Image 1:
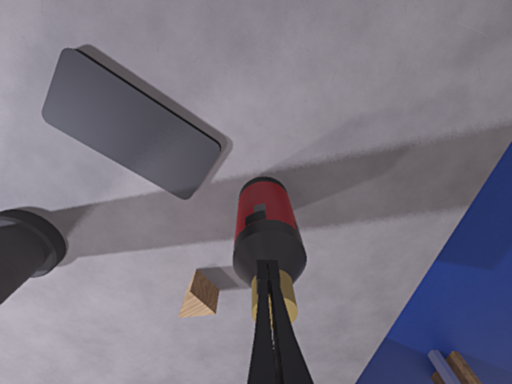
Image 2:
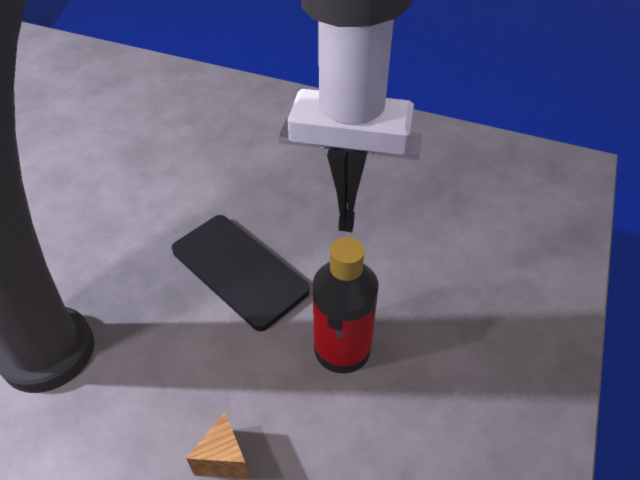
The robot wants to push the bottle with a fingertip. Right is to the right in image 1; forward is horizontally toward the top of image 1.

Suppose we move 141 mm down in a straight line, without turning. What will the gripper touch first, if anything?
The bottle
